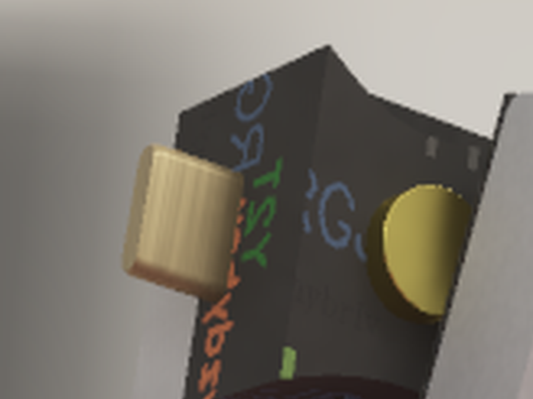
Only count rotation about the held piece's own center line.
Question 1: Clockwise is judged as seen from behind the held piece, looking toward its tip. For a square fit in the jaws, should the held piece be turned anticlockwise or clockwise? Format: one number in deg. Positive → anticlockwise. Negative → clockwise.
+16.1

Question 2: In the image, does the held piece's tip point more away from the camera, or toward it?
toward
